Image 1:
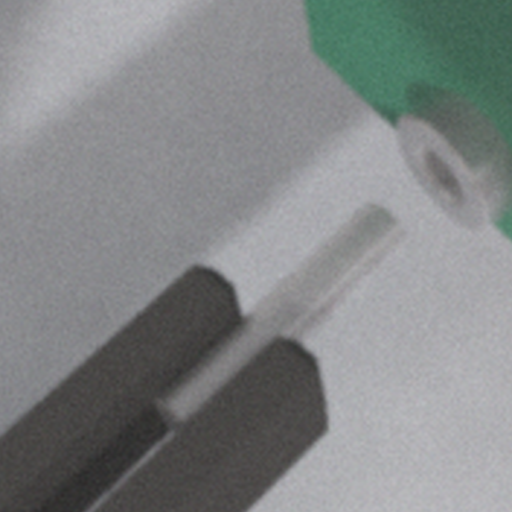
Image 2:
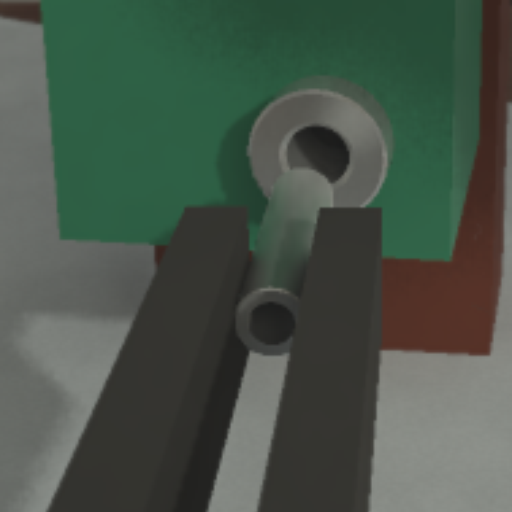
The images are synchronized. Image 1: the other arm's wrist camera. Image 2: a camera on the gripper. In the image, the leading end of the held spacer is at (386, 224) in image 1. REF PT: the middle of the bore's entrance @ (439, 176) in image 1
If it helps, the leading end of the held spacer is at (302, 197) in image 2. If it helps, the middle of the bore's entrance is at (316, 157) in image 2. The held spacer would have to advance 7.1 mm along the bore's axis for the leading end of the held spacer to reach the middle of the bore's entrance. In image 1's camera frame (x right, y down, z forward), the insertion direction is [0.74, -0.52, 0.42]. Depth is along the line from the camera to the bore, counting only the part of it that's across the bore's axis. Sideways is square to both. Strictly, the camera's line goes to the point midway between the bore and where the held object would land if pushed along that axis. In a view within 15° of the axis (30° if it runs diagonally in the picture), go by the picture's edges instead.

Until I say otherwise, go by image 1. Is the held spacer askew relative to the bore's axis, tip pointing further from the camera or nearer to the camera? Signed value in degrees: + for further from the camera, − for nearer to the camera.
3.1
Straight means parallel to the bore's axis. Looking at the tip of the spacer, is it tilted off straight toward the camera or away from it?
Away
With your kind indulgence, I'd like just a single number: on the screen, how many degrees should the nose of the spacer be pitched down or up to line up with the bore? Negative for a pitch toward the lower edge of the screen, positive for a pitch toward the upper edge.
-5.3°
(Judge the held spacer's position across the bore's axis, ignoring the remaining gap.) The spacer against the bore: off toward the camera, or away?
away
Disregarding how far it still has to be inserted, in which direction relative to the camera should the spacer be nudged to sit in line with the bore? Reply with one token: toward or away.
toward
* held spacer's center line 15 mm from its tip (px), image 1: (280, 325)
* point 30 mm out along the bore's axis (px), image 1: (201, 360)
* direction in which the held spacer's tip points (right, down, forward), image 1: [0.66, -0.58, 0.48]
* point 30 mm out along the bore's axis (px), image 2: (250, 278)
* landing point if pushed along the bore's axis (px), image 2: (315, 172)
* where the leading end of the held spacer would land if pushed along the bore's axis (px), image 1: (439, 183)
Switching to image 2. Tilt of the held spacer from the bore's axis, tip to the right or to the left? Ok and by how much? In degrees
5.2° left
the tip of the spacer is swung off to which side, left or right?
left
